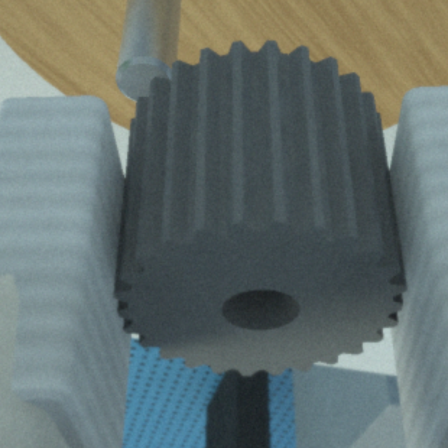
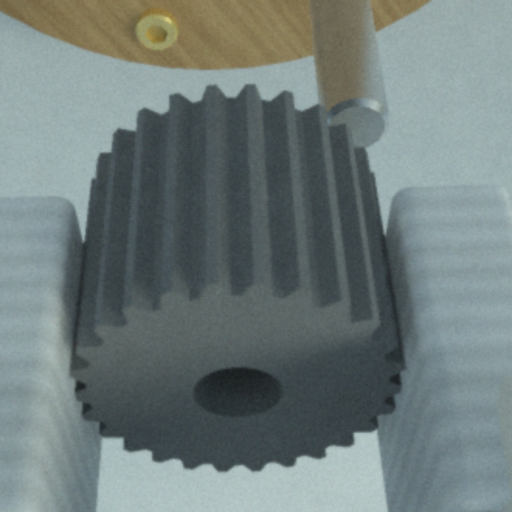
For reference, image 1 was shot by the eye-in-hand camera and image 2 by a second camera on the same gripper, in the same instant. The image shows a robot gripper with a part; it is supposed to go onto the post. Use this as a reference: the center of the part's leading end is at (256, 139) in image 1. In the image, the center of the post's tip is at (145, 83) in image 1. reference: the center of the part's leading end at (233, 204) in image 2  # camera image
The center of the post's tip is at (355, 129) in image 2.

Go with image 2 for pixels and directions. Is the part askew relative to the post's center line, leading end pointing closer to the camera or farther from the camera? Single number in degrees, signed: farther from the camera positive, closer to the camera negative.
4
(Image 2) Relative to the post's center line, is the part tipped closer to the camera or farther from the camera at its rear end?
closer
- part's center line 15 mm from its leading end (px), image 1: (259, 266)
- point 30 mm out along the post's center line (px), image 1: (119, 321)
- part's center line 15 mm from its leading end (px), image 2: (236, 343)
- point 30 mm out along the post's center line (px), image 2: (394, 417)
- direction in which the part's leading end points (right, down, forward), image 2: [-0.02, -0.82, 0.57]
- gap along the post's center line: 8.9 mm
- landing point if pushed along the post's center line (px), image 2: (231, 131)
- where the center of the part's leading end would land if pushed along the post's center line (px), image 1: (254, 81)
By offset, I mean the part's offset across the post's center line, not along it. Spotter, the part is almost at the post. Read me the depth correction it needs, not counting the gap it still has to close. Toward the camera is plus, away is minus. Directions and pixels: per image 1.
-1.2 mm
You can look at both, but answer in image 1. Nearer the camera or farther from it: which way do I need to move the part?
Farther from it.
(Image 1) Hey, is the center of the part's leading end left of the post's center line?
no
